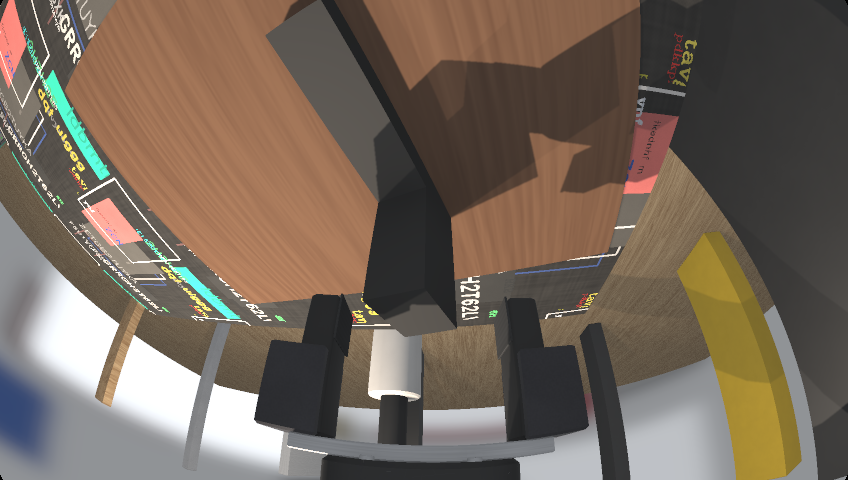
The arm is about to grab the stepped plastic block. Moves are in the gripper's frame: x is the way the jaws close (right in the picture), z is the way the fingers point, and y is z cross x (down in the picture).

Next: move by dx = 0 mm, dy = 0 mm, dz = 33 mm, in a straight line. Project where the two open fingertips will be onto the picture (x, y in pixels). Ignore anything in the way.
(359, 249) and (490, 251)

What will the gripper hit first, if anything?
Nothing

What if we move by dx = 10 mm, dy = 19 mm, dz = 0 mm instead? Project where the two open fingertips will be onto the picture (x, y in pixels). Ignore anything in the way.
(376, 326) and (509, 326)

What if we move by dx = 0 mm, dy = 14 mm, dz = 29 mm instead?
(361, 271) and (486, 273)

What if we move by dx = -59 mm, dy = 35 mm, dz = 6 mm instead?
(267, 319) and (375, 328)

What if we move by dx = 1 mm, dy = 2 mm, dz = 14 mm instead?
(355, 283) and (495, 285)

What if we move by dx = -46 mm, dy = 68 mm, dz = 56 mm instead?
(318, 281) and (405, 284)

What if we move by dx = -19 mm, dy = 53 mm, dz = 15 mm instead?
(338, 325) and (445, 329)

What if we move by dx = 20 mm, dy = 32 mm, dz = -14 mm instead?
(395, 362) and (523, 361)
